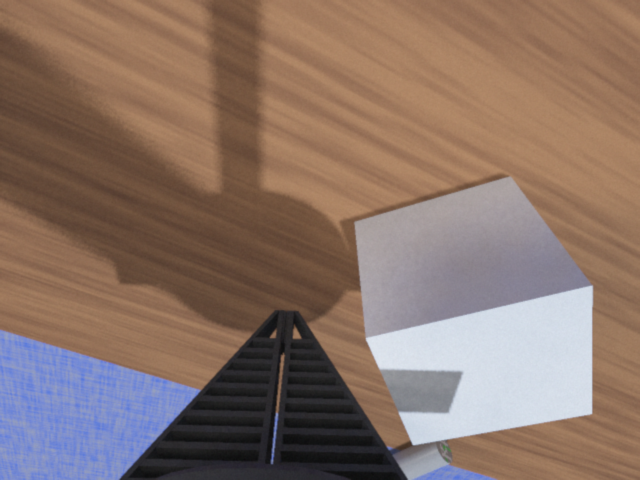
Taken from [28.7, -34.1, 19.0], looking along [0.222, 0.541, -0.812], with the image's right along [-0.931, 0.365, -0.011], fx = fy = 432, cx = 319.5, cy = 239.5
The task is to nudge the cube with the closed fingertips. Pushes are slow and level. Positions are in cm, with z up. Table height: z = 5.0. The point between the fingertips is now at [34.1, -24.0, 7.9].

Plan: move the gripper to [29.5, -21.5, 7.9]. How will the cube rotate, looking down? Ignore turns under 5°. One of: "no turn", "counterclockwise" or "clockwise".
counterclockwise
